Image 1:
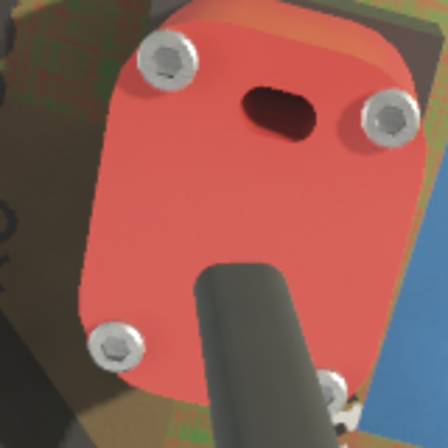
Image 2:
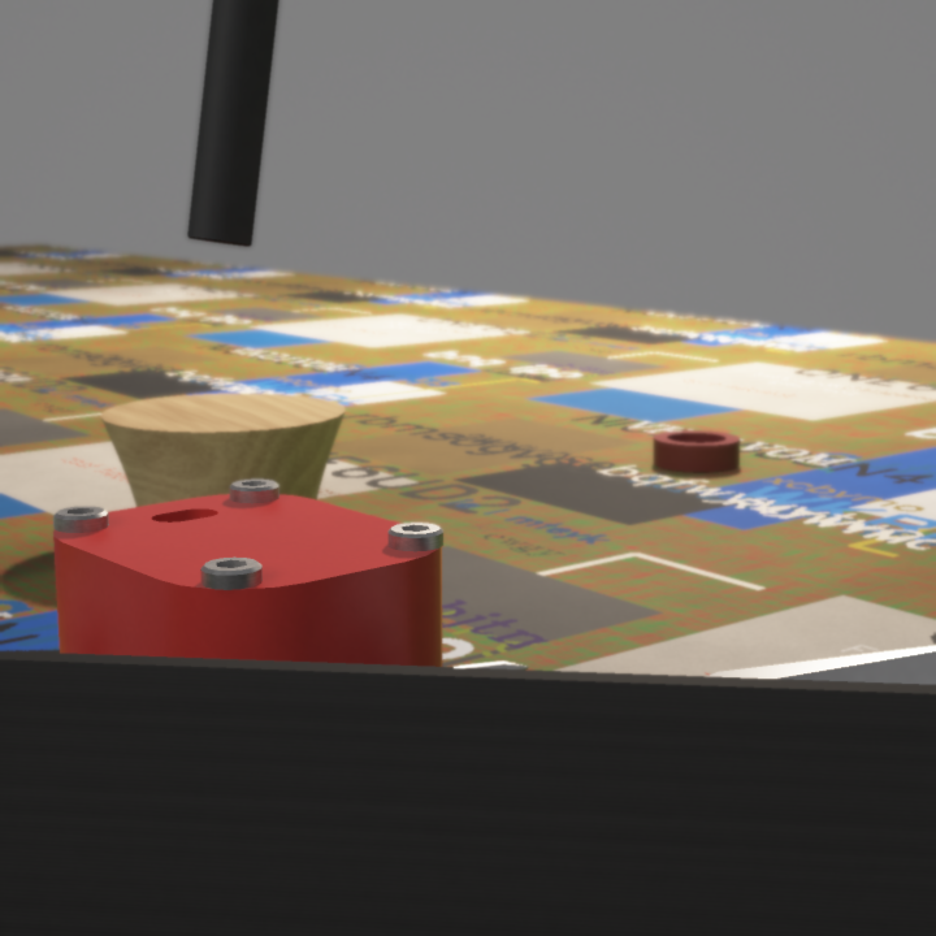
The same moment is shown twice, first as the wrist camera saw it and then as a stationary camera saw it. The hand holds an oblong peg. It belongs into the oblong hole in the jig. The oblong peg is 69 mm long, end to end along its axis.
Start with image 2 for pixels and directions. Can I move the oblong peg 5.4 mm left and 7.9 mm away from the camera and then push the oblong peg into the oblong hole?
Not yet. Swing the oblong peg's back end 8° left and 5° towards the camera, pivoting on its tip. Twist it 12° clockwise, as seen from its back end. Then make that move, and guide it straight in.
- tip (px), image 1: [240, 288]
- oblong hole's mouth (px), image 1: [277, 114]
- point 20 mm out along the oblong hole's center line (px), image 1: [266, 152]
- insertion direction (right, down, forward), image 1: [-0.03, -0.43, 0.90]
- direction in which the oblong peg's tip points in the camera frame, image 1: [-0.18, -0.46, 0.87]
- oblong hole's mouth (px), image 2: [184, 515]
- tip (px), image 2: [219, 242]
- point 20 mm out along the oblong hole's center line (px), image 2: [179, 359]
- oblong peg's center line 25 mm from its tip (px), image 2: [242, 30]
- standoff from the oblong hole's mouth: 34.8 mm
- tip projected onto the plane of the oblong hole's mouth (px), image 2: [228, 527]
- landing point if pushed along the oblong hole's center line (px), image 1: [264, 196]
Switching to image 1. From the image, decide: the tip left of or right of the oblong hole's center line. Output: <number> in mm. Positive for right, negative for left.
-1.9
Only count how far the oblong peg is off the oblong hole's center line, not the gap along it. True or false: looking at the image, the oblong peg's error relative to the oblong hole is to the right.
False
